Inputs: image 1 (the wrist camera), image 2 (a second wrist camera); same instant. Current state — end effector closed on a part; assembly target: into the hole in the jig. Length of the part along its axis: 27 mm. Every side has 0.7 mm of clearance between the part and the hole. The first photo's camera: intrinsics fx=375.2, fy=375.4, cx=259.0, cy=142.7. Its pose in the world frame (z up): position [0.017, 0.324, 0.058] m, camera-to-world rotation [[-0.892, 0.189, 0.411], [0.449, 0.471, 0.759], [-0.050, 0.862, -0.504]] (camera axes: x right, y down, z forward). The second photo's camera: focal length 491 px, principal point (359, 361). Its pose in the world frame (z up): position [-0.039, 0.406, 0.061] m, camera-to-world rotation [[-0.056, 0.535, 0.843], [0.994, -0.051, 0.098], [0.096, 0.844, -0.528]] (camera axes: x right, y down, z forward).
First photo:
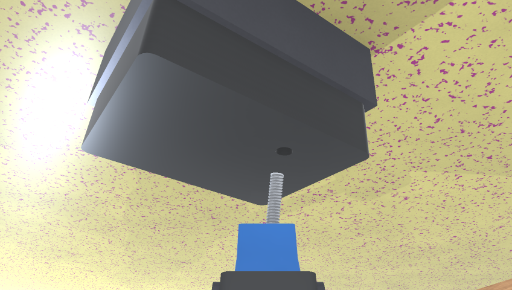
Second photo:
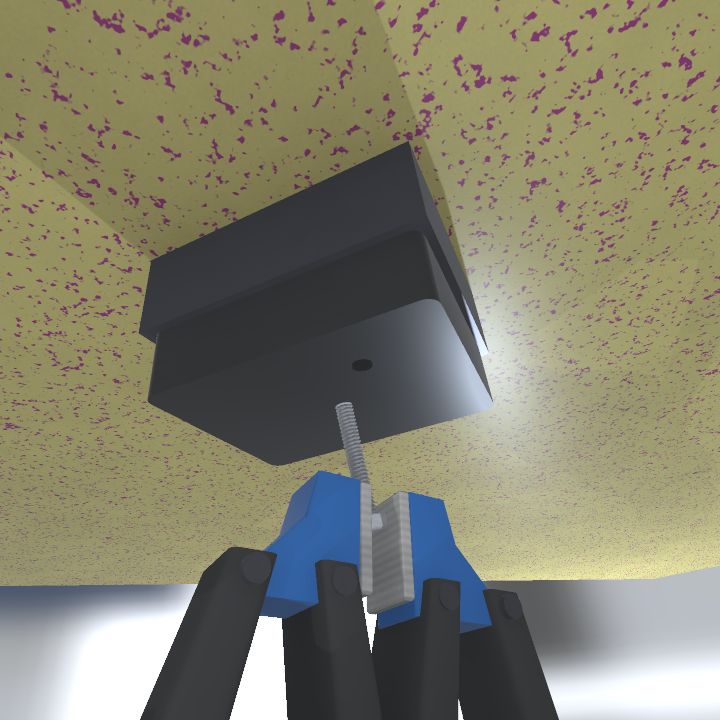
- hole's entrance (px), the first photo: (284, 151)
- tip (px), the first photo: (277, 174)
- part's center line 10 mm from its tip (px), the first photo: (273, 208)
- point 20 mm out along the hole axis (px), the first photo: (283, 212)
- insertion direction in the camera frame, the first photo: [0.05, -0.86, 0.50]
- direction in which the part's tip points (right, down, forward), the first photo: [0.11, -0.94, 0.34]
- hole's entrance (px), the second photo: (362, 365)
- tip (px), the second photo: (343, 405)
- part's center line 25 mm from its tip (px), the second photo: (369, 519)
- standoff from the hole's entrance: 10.3 mm
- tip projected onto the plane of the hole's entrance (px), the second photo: (340, 366)
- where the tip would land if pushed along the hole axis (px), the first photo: (278, 143)
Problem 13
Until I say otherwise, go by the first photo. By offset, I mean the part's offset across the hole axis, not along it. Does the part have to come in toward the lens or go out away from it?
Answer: out
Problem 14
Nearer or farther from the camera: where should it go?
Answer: farther
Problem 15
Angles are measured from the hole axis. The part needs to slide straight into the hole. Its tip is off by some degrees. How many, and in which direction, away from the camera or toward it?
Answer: 10 degrees, toward the camera.
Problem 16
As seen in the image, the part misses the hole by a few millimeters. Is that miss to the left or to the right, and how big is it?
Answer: To the left, 2.0 mm
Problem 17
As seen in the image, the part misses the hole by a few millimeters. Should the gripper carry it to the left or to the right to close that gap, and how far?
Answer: To the right, 2.0 mm
